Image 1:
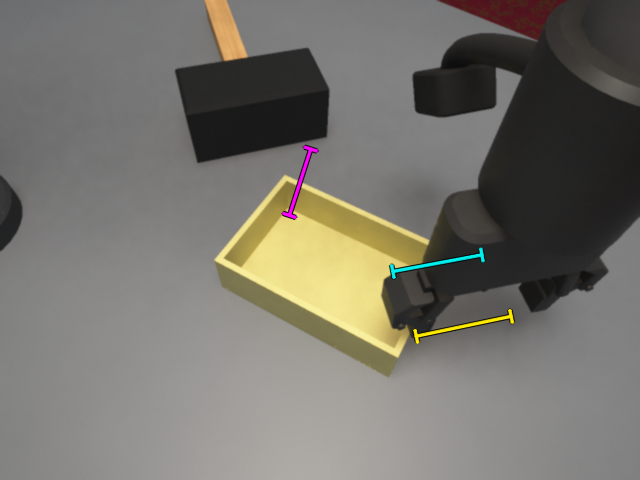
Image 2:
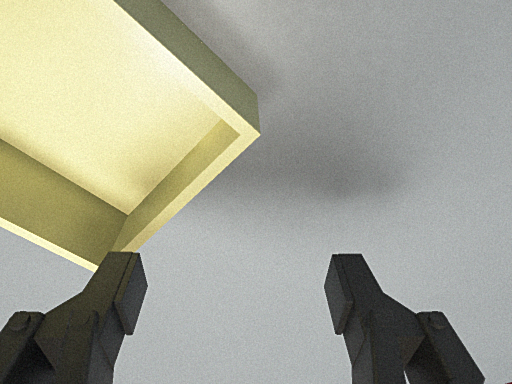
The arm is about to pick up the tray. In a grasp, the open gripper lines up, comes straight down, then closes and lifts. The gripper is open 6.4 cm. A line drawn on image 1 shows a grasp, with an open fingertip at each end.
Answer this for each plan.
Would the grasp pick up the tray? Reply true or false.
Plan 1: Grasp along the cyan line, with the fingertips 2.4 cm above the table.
true
